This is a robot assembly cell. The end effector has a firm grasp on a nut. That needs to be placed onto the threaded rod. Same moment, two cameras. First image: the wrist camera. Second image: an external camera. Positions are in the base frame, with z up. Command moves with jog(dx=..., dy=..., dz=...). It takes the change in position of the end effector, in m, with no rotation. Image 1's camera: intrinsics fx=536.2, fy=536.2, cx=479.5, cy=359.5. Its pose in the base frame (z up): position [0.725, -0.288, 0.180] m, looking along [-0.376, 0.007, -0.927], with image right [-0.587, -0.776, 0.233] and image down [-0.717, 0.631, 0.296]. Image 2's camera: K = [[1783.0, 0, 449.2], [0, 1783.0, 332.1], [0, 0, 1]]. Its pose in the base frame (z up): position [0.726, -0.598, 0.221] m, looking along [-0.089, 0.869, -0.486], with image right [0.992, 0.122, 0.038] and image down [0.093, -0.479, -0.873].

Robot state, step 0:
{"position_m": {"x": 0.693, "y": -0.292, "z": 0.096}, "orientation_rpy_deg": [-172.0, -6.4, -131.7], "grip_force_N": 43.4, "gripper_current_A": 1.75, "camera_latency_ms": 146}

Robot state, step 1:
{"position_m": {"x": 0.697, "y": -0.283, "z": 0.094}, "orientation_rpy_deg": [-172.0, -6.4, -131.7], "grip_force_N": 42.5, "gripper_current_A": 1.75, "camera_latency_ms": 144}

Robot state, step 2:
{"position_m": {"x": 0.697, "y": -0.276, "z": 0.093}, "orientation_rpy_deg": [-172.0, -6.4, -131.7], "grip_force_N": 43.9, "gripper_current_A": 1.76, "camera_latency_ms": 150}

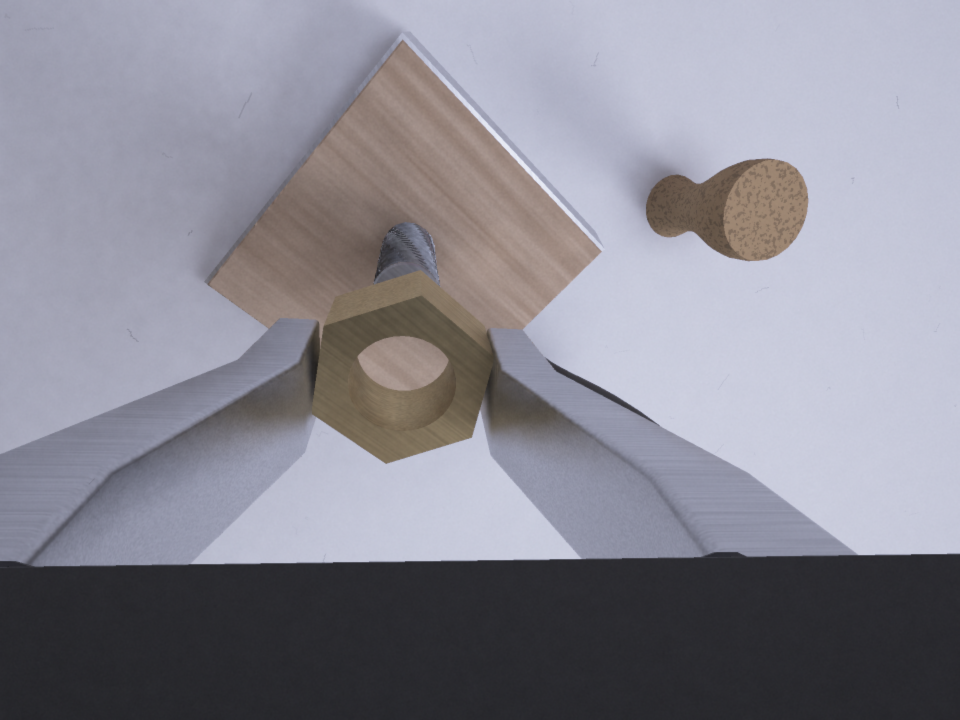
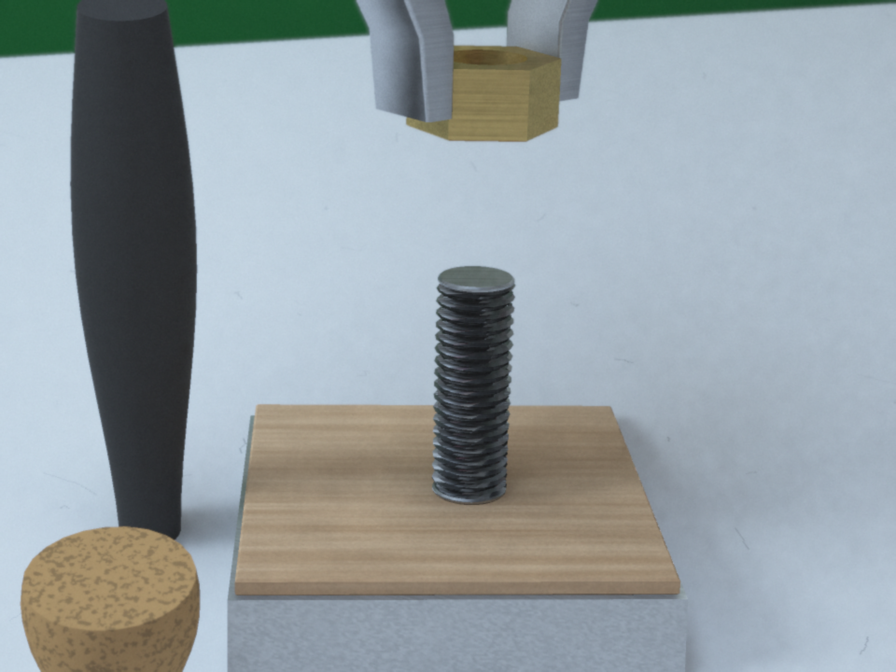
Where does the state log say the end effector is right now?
{"x": 0.697, "y": -0.276, "z": 0.093}
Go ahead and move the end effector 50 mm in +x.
jog(dx=0.050, dy=0.000, dz=0.000)
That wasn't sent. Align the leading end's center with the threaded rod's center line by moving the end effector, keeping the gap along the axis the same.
jog(dx=0.000, dy=0.000, dz=0.000)
